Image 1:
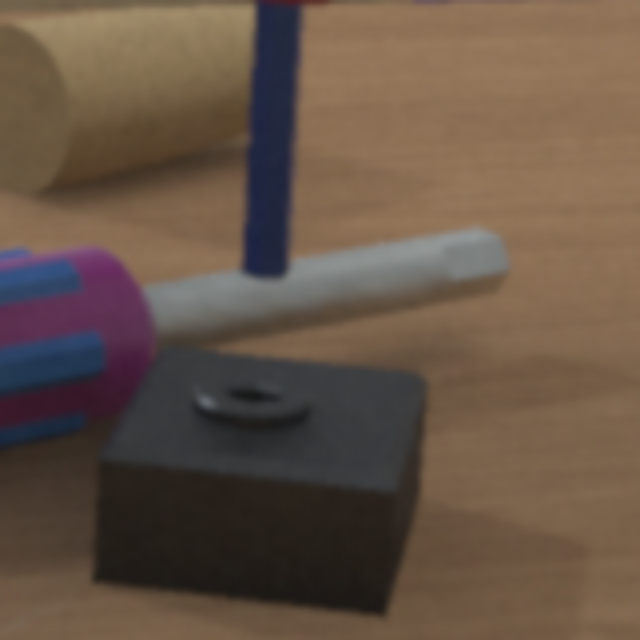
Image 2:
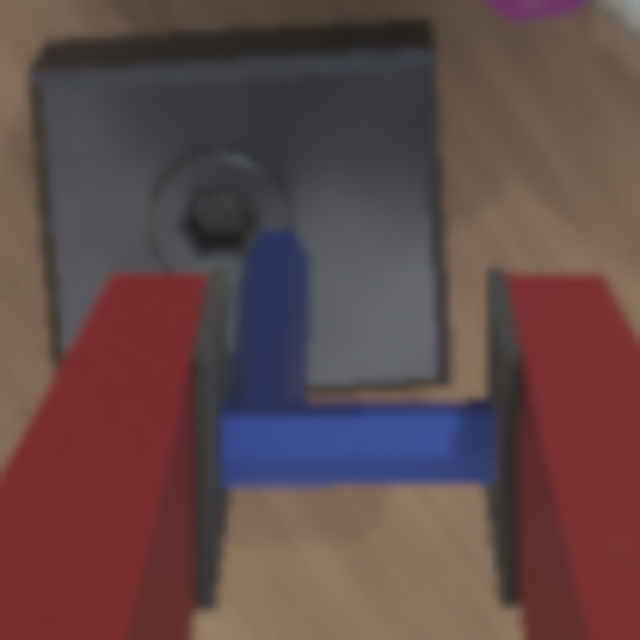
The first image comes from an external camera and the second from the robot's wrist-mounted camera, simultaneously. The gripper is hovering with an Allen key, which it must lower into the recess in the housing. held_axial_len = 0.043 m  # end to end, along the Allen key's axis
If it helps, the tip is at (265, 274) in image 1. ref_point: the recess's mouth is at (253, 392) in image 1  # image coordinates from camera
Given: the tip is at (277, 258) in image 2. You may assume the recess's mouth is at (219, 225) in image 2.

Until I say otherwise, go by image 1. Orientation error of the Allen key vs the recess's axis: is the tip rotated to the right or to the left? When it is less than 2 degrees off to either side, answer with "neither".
neither
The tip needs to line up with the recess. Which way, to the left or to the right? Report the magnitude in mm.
left, 0.4 mm
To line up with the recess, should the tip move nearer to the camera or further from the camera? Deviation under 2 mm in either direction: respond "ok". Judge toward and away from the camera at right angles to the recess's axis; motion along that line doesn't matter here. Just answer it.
nearer
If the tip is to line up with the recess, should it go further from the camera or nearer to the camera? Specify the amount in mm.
nearer, 5.1 mm
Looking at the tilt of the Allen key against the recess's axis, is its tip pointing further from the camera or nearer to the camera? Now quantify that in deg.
nearer, 1 degree
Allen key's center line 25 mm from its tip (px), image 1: (278, 32)
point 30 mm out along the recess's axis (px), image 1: (271, 101)
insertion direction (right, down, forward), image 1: [-0.05, 0.98, 0.21]
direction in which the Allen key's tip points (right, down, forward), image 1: [-0.04, 0.98, 0.20]
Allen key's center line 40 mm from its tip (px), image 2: (264, 441)
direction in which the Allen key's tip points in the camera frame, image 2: [-0.04, -0.17, 0.98]
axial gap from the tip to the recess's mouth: 10.7 mm
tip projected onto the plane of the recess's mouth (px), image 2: (281, 219)
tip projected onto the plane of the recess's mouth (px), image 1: (259, 376)
